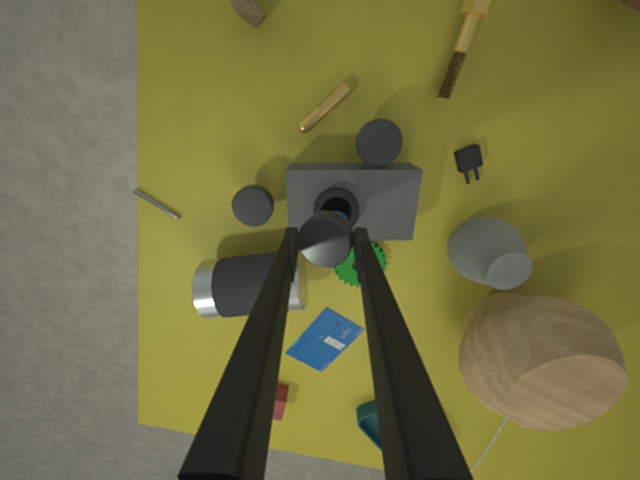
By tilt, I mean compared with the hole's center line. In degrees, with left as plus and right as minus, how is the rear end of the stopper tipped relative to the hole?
+15°
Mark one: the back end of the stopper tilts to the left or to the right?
left
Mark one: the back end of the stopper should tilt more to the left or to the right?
right
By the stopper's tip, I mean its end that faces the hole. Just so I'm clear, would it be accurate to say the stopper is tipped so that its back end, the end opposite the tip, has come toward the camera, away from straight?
Yes
